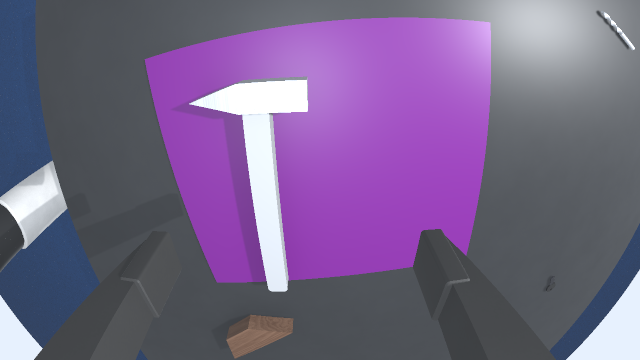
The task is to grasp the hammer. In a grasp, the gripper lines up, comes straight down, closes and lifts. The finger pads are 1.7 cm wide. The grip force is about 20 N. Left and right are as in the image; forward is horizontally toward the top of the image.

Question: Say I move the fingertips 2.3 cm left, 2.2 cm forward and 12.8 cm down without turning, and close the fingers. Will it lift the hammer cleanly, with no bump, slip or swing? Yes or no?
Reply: Yes
